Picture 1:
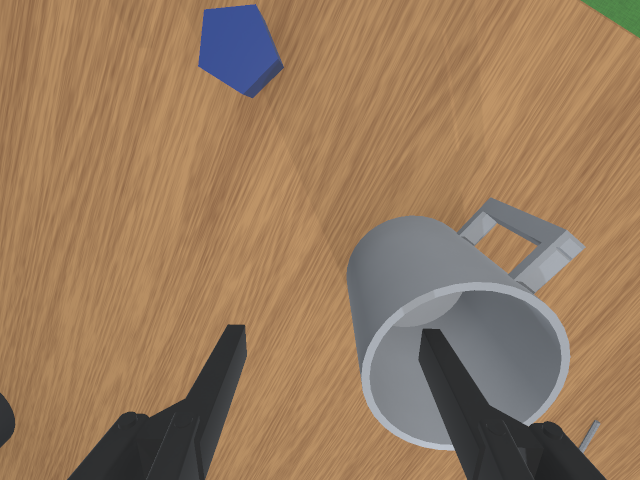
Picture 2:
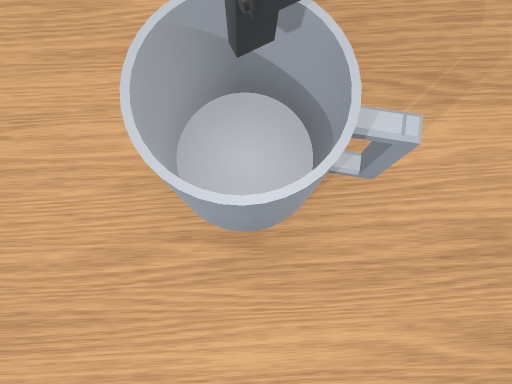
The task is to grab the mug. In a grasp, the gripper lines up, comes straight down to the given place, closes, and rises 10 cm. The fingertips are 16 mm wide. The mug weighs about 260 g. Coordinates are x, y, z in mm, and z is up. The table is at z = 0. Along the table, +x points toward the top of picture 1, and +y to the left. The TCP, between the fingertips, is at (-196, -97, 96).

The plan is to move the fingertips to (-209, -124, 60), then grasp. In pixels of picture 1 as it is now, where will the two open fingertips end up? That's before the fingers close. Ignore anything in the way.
(313, 321) and (450, 324)

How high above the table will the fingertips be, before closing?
60 mm

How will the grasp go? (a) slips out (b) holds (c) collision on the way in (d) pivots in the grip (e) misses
b
